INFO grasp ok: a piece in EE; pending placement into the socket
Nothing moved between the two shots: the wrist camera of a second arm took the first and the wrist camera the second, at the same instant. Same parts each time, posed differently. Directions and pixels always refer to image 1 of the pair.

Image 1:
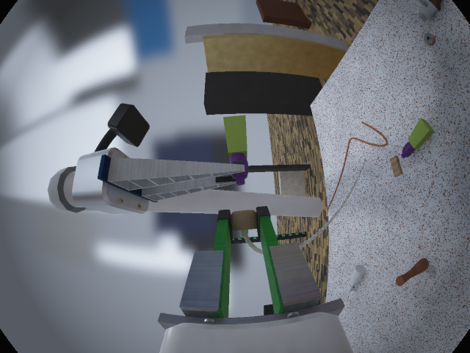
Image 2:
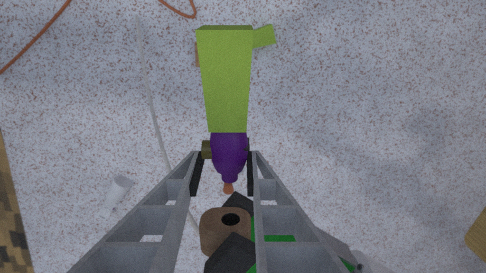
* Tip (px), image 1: (240, 184)

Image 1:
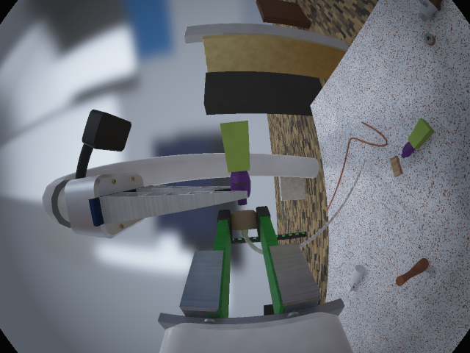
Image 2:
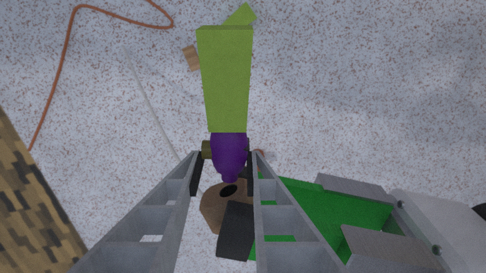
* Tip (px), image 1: (242, 204)

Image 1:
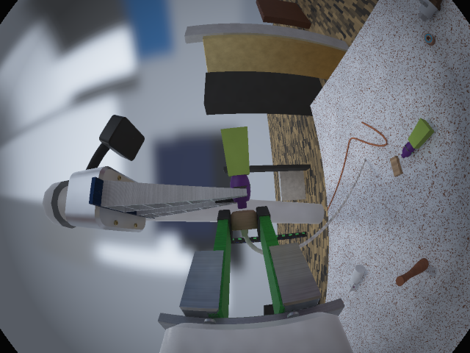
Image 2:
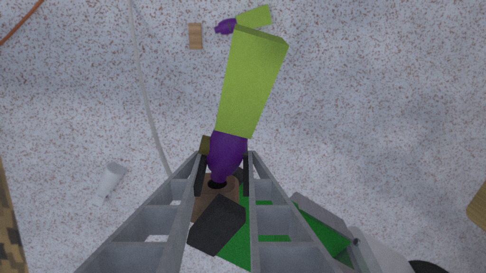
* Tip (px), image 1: (242, 208)

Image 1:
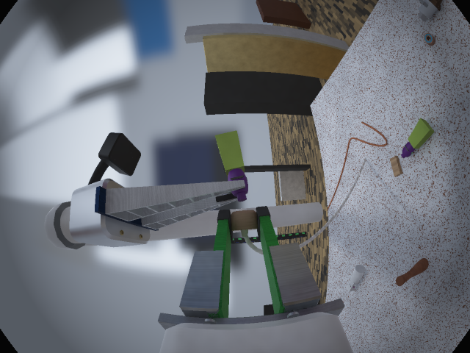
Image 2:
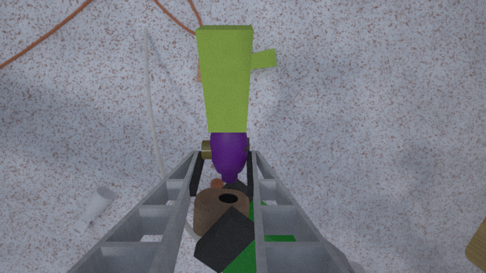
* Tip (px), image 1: (242, 200)

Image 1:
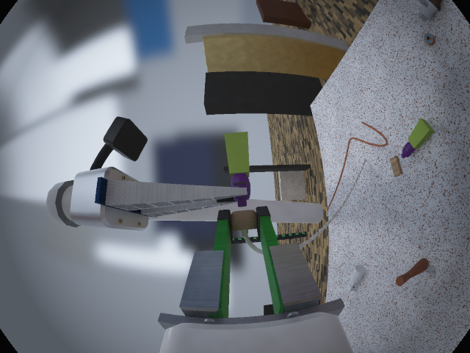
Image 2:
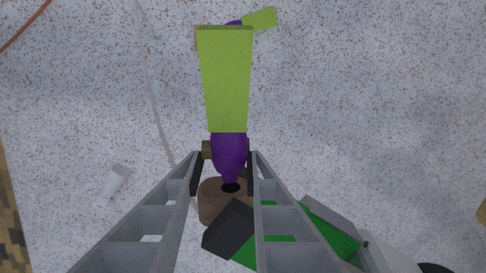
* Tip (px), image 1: (242, 206)
